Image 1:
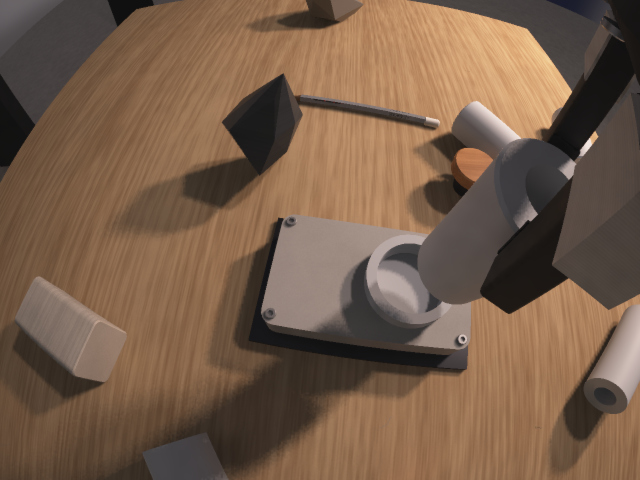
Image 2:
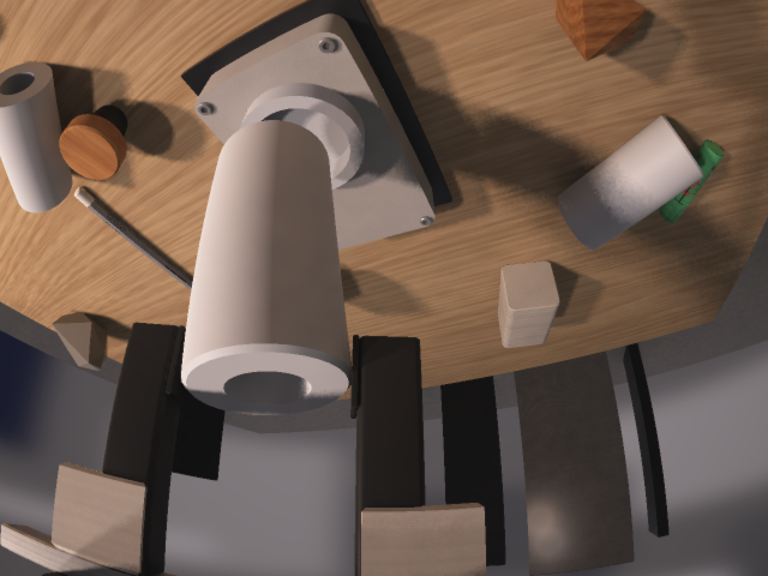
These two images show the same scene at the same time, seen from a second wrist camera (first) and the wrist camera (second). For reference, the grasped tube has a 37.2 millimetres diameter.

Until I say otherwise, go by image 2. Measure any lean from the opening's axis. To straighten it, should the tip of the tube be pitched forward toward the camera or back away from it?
The tip should be pitched forward toward the camera.
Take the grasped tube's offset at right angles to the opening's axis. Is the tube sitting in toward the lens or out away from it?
in
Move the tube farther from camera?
Yes
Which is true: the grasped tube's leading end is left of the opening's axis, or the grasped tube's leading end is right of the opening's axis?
left
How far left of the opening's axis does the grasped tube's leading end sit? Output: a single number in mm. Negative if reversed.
7.6
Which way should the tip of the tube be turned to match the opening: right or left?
Right
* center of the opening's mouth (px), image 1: (413,277)
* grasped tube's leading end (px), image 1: (455,264)
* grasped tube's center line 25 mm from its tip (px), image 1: (478,249)
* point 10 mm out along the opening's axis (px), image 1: (419,269)
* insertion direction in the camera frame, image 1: [0.00, 0.46, 0.89]
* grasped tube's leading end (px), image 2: (273,168)
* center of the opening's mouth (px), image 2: (299,149)
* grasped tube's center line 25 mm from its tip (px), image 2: (270,220)
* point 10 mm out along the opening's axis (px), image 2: (296,166)
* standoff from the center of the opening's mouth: 25.4 mm
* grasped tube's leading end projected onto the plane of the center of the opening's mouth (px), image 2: (286,123)
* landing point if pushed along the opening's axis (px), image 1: (437,284)
